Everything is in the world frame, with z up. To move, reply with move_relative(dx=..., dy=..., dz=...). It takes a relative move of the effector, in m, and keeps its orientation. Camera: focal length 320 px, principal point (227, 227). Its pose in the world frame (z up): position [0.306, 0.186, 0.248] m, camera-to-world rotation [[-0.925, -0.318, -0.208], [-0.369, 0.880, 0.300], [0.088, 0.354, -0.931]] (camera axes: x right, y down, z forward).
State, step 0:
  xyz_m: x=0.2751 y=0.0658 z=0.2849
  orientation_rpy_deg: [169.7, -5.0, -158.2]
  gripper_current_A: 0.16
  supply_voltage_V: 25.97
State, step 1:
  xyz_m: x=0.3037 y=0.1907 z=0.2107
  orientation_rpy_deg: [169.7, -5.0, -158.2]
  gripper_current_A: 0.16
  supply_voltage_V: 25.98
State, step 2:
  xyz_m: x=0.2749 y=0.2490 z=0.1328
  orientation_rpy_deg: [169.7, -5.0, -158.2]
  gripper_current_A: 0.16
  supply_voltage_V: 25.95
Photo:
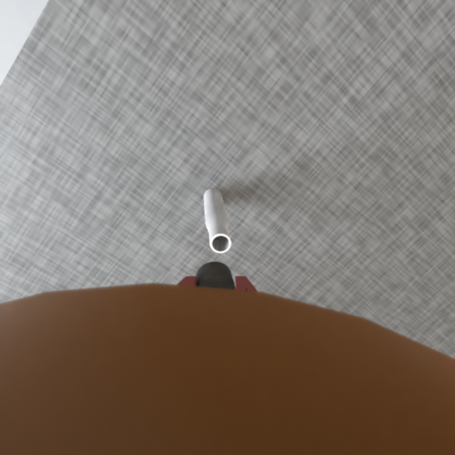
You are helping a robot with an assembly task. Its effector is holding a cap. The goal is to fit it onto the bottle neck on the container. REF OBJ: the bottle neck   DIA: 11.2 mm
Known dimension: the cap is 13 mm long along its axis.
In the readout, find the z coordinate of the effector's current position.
0.1328
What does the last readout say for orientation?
[169.7, -5.0, -158.2]
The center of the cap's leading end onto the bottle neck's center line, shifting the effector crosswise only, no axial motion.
move_relative(dx=-0.0038, dy=-0.0044, dz=0.0000)
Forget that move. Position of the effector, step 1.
x=0.3037 y=0.1907 z=0.2107
